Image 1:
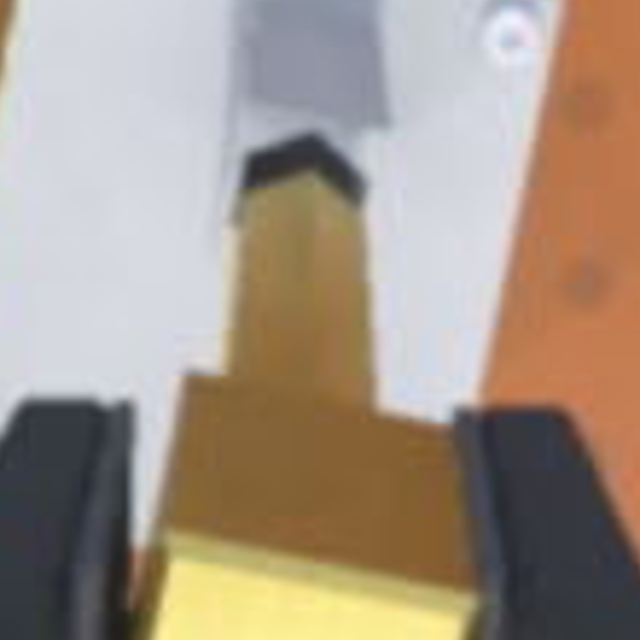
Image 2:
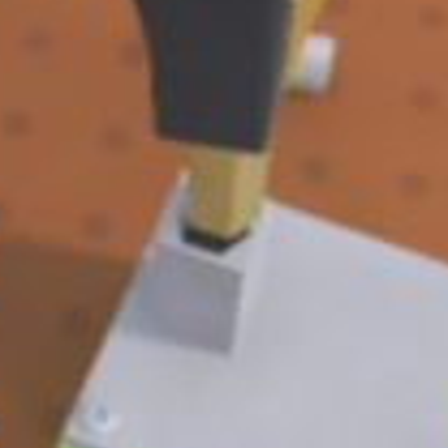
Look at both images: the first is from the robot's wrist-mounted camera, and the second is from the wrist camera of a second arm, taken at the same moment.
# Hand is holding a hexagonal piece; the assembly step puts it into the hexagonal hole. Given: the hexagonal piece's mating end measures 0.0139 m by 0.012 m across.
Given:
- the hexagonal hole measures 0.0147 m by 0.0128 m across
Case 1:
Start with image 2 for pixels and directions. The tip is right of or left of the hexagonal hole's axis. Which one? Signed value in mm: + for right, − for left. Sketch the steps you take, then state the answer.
Tip at (223, 204), hexagonal hole at (213, 219)
Gap along the axis ≈ 7.1 mm
Pushed straight in, it lands at (221, 221)
Its miss has a component of 8.2 px right
Scale that way ≈ 5.61 px/mm
Offset = 8.2 / 5.61 = 1.5 mm
Final answer: 1.5
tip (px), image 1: (297, 242)
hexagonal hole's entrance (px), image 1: (299, 202)
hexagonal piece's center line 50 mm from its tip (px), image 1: (292, 483)
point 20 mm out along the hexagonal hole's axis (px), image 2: (217, 167)
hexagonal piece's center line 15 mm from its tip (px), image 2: (226, 163)
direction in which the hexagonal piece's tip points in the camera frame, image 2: [-0.03, 0.42, 0.91]
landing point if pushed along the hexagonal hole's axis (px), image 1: (298, 216)

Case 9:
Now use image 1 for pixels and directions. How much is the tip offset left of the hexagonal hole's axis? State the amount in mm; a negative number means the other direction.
0.1

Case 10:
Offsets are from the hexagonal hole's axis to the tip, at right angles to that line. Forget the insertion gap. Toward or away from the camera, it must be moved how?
Toward the camera

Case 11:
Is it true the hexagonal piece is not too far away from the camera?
No
